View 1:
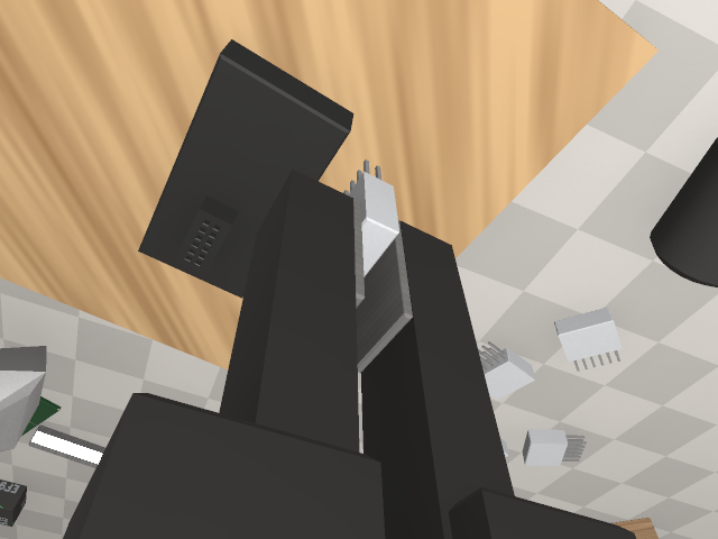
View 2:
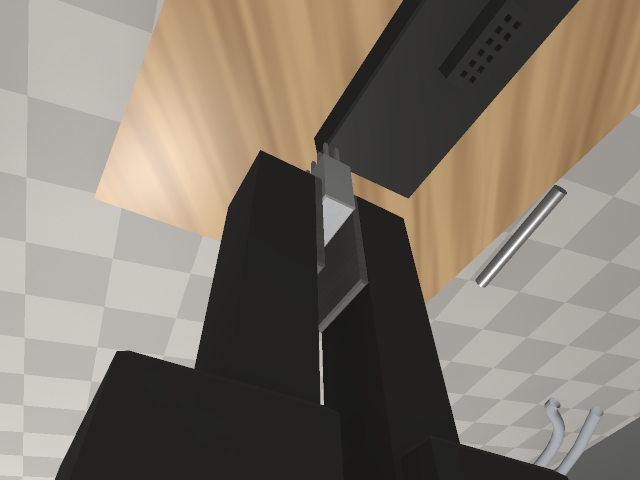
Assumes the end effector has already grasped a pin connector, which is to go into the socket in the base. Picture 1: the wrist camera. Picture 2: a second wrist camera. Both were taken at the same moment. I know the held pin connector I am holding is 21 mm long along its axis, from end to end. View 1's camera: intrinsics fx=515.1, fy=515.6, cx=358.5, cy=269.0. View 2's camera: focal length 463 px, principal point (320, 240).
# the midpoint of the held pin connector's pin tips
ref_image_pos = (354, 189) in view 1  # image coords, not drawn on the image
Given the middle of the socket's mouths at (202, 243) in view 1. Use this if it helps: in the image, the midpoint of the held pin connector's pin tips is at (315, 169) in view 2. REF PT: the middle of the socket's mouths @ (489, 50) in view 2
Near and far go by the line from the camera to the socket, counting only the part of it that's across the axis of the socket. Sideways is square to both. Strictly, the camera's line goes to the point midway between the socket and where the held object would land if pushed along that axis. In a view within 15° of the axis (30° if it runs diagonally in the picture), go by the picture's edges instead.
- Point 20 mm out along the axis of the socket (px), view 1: (173, 302)
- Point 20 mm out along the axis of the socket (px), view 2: (533, 92)
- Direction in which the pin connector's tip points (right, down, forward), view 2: [-0.02, -0.66, 0.75]
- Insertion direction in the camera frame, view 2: [-0.11, -0.67, 0.74]
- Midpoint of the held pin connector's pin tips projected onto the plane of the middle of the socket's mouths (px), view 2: (312, 150)
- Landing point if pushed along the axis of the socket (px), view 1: (357, 169)
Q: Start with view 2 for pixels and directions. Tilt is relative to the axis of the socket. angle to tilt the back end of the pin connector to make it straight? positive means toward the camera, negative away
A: -3°
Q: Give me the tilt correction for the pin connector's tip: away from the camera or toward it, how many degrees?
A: Toward the camera, 3°
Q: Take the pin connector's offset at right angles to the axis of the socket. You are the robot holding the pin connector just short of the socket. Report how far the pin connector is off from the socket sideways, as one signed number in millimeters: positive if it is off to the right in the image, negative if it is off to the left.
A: -42.5 mm
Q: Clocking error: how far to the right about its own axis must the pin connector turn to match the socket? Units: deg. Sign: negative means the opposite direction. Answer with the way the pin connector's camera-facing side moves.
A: 1
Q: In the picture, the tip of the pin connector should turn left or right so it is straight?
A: left
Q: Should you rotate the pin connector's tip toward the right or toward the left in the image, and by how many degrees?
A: Toward the left, 4°
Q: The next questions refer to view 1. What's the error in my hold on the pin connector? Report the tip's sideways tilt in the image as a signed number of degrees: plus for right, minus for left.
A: -5°
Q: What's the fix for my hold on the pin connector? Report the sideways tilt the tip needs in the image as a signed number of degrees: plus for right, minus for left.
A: 5°
